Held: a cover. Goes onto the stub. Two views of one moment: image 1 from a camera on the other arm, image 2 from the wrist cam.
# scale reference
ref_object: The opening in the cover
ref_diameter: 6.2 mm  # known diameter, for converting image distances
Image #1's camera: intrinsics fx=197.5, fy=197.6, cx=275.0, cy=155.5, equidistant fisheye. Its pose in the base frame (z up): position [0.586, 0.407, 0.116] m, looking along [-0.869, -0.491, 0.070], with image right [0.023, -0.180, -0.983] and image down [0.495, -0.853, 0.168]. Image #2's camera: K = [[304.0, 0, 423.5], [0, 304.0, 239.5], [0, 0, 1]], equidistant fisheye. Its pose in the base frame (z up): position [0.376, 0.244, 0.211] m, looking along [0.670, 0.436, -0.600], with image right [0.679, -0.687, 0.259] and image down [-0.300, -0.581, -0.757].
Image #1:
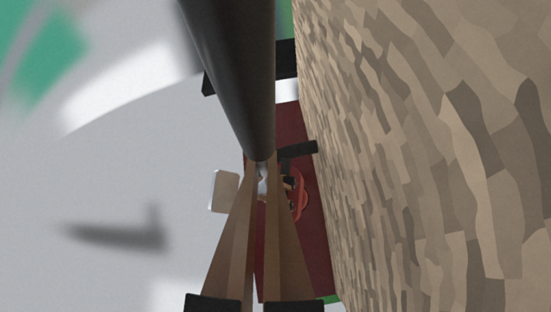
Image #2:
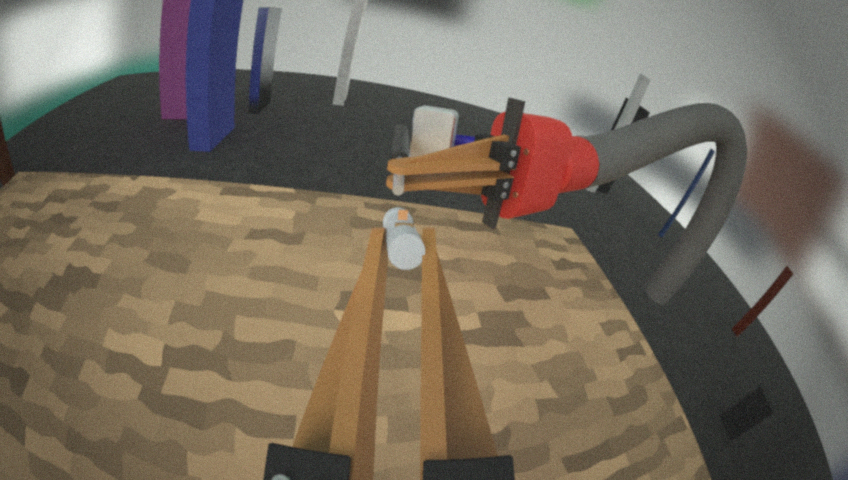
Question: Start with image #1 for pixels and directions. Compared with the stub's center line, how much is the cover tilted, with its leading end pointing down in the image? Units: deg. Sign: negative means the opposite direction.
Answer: -3
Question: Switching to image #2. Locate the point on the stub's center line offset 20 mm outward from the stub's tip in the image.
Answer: (397, 207)
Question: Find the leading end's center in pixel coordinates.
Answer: (397, 221)
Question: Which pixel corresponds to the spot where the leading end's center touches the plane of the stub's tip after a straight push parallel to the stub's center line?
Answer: (398, 197)
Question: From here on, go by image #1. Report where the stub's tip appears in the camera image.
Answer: (265, 173)
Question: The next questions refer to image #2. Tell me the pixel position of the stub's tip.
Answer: (398, 190)
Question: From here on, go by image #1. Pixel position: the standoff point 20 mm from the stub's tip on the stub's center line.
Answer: (266, 178)
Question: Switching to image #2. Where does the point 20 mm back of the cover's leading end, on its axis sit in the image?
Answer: (400, 231)
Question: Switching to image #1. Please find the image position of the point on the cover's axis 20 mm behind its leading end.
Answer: (265, 185)
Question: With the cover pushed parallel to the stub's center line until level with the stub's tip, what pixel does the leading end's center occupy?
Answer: (272, 174)
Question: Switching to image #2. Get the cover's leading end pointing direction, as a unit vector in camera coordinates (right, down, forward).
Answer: [-0.14, -0.24, 0.96]
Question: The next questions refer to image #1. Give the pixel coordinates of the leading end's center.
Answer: (272, 180)
